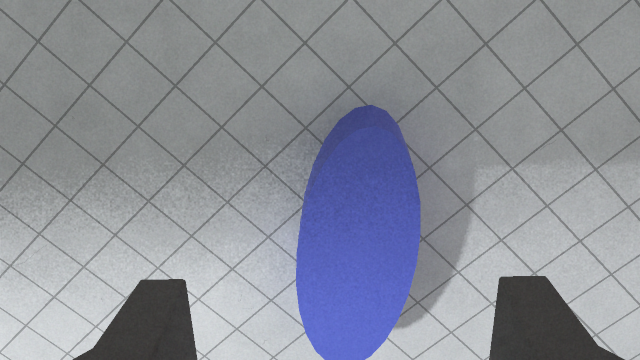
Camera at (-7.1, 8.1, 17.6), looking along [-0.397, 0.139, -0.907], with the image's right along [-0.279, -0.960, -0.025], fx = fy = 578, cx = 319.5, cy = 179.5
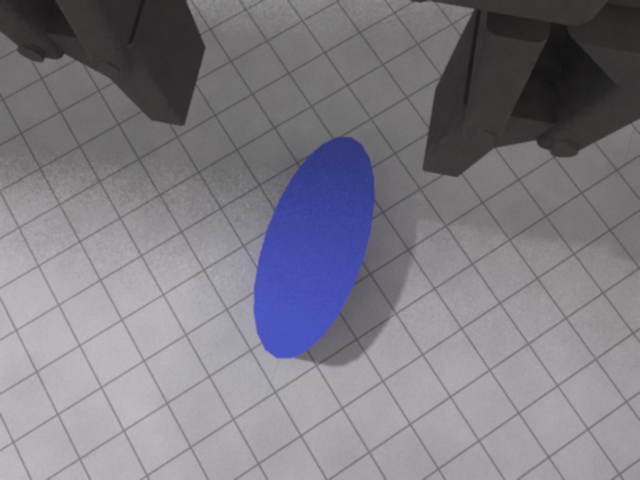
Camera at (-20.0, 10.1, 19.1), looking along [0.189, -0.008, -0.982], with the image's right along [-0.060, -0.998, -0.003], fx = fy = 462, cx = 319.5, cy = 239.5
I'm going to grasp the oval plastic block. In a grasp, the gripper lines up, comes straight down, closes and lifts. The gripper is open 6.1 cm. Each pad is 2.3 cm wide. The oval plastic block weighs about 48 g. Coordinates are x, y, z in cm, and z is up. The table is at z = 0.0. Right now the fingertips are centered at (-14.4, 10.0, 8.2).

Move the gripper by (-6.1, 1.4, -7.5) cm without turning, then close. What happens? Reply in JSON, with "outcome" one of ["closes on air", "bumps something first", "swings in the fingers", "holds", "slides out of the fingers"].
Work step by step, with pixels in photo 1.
Open fingertips: (263, 328) and (430, 327)
Their height above the table: 0.6 cm
Way in: clear.
The fingers overlap it by 1.4 cm from their tips.
Width at the pads: 2.9 cm
Once gripped, the pads press on it about 20° from head-on.
Weight: about 48 g
Center of mass: (355, 242), 3.6 cm horizontally from the middle of where it's gripped
The pads can hold that.
Answer: {"outcome": "holds"}
